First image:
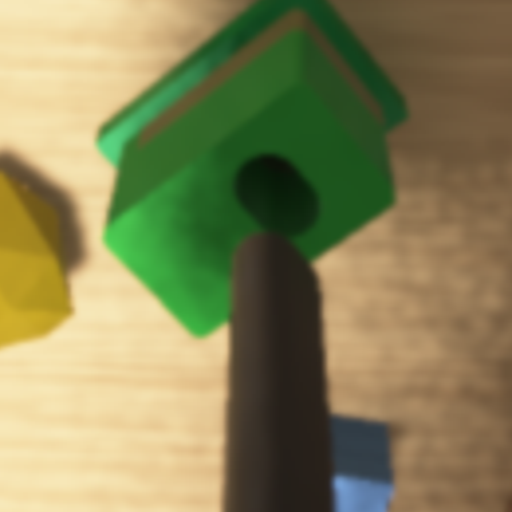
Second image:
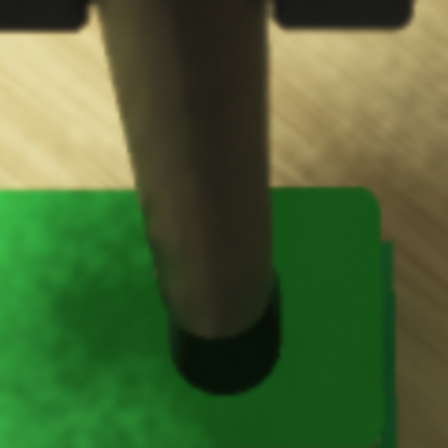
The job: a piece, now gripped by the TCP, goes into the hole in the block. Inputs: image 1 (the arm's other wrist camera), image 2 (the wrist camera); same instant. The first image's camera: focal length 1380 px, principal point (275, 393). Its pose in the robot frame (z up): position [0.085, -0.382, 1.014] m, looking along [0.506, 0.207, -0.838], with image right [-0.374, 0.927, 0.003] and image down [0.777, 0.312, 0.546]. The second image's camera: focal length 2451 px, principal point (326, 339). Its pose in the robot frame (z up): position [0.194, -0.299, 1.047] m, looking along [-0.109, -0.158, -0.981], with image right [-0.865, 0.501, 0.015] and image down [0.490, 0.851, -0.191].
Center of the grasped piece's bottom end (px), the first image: (276, 274)
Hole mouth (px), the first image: (277, 196)
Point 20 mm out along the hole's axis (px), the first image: (277, 252)
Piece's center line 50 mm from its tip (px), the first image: (279, 473)
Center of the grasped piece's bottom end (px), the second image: (215, 255)
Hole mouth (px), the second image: (224, 316)
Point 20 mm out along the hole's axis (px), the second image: (219, 273)
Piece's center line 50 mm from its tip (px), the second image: (197, 95)
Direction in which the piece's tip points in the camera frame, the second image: [-0.02, 0.19, 0.98]
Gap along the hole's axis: 27.0 mm
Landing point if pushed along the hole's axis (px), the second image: (223, 315)
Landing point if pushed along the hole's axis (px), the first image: (276, 197)
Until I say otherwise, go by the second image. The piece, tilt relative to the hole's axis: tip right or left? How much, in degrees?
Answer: Left, 0.2°
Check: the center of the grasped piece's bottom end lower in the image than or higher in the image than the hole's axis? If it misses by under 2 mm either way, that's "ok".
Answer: ok
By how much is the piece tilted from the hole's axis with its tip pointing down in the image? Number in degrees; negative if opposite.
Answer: 0.0
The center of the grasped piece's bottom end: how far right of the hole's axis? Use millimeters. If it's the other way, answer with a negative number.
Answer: -0.2
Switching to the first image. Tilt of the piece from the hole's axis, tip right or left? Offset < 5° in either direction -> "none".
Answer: none
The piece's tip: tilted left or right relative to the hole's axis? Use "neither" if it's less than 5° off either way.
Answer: neither
